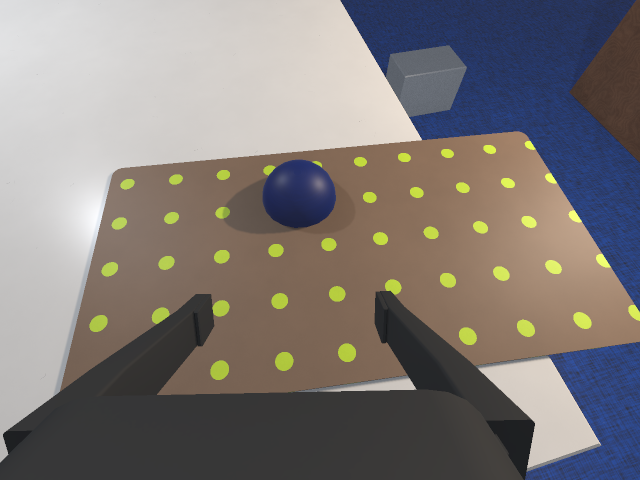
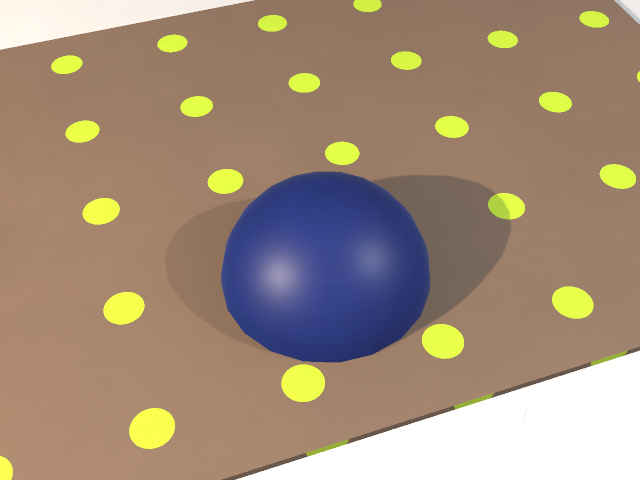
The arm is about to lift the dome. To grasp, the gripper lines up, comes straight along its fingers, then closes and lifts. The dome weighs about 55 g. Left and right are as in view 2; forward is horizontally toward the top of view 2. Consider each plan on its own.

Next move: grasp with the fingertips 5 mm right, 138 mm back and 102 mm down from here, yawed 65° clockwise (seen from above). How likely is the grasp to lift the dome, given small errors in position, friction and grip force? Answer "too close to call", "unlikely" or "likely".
unlikely

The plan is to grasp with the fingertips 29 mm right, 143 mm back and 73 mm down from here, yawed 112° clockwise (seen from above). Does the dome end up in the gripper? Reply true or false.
false

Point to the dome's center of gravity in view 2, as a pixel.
(325, 249)

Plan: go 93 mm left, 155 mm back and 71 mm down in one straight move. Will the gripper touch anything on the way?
No

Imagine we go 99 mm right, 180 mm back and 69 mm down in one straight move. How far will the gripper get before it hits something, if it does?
All the way
